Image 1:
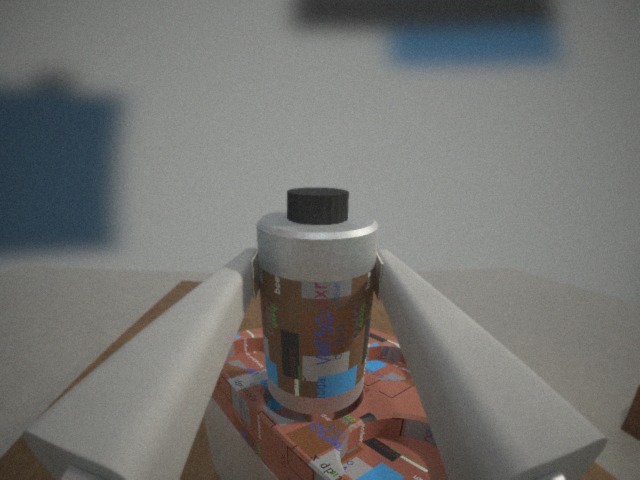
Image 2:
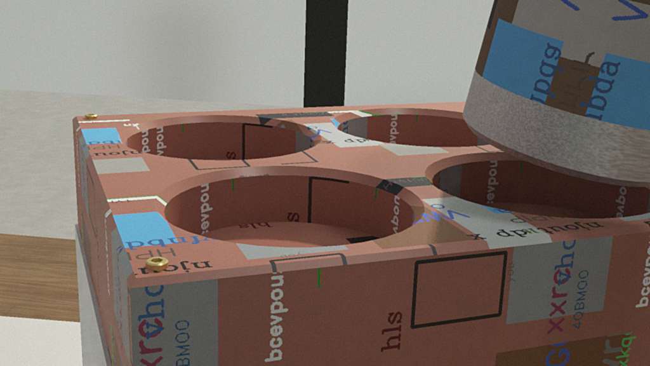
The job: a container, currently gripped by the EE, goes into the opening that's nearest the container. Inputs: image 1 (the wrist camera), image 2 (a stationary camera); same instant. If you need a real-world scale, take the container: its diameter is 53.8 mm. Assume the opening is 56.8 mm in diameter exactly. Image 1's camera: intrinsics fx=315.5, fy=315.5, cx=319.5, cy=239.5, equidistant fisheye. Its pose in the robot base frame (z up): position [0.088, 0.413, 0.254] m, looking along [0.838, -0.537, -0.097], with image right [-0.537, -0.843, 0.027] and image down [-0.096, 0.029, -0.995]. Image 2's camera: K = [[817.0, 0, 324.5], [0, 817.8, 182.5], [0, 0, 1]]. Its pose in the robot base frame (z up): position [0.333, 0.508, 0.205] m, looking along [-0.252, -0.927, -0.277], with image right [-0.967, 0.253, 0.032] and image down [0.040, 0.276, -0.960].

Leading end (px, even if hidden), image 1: (315, 382)
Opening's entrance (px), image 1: (311, 391)
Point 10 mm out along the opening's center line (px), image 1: (312, 377)
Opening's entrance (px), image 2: (543, 180)
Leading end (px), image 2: (563, 147)
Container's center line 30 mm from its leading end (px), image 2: (601, 31)
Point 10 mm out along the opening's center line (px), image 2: (548, 142)
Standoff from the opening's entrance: 8.6 mm
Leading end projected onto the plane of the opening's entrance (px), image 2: (559, 180)
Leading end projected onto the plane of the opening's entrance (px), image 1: (315, 394)

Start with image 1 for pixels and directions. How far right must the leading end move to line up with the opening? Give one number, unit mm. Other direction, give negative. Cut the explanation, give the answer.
-2.0

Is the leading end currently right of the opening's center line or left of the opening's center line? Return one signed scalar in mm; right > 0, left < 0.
2.0

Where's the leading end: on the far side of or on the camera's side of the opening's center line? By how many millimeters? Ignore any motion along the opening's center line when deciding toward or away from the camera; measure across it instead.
Camera's side, 3.9 mm

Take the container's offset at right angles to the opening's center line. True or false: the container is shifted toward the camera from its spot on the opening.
True

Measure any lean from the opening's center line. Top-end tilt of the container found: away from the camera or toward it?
The top end is tilted 11° toward the camera.

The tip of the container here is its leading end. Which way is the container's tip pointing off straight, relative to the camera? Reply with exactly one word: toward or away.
away
